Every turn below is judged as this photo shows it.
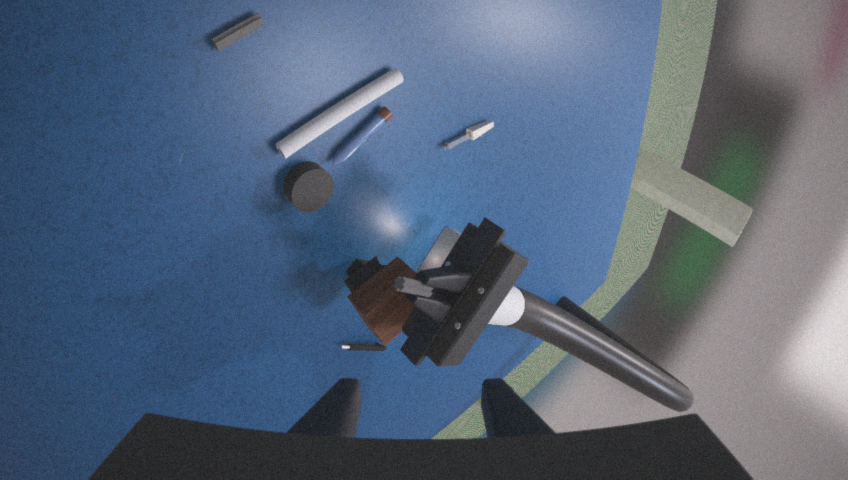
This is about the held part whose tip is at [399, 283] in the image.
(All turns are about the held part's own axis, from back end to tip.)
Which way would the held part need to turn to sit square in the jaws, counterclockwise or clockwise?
counterclockwise
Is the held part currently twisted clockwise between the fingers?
yes
